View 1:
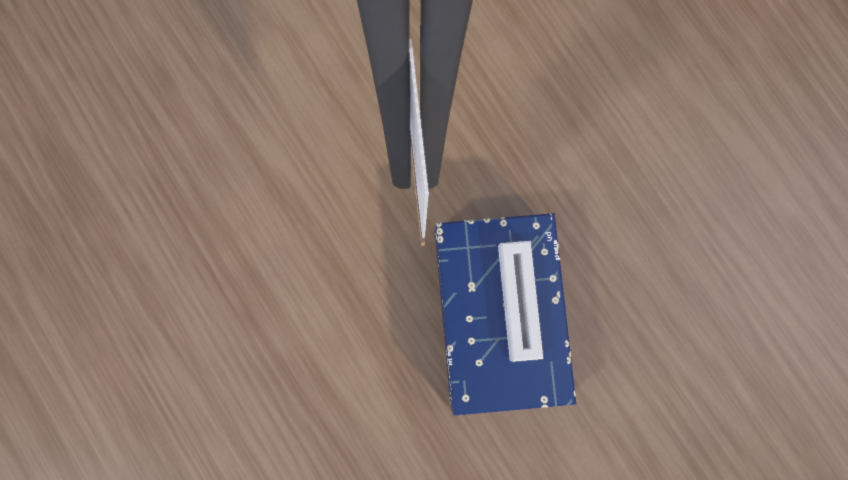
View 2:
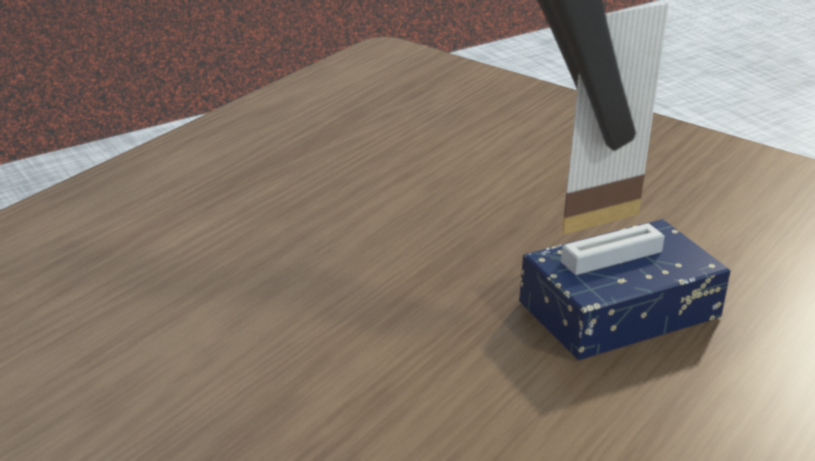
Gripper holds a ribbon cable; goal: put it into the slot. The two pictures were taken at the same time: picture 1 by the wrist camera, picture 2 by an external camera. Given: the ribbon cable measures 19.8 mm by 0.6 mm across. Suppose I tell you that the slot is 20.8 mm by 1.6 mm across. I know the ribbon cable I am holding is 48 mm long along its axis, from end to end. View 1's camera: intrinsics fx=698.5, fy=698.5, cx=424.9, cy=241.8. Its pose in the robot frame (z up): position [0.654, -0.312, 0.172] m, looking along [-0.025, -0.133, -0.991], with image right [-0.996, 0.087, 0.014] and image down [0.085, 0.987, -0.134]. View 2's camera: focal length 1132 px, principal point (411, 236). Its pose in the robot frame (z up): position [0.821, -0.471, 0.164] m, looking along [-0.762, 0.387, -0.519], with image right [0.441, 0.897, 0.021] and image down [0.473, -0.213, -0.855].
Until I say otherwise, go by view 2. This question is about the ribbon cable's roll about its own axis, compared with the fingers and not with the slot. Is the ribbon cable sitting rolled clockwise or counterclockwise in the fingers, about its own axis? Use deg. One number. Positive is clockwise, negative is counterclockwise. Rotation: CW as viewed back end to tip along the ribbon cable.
-6
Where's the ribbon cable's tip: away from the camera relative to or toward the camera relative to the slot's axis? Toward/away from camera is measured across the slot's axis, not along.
toward
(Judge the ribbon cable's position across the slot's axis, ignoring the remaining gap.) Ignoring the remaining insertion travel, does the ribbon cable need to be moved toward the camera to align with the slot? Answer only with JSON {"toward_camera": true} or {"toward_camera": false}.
{"toward_camera": false}
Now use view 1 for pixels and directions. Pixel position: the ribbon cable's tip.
(417, 194)
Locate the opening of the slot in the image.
(521, 300)
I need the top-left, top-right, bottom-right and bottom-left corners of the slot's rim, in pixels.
(513, 253), (520, 252), (530, 348), (523, 348)
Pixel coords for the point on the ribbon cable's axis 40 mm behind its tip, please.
(418, 134)
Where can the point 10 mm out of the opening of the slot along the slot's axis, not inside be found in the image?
(529, 297)
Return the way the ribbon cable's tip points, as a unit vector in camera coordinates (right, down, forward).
[-0.01, 0.13, 0.99]
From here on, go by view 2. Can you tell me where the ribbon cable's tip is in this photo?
(600, 223)
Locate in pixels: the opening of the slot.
(614, 239)
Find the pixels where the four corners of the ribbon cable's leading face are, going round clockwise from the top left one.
(562, 233), (636, 213), (638, 214), (564, 234)
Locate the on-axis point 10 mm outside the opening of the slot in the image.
(618, 204)
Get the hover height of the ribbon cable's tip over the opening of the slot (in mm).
20.9 mm
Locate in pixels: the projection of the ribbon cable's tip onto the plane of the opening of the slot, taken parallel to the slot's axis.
(590, 303)
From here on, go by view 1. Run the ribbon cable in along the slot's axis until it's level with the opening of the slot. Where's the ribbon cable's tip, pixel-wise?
(417, 213)
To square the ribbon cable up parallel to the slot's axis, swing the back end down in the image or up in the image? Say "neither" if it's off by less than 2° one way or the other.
neither
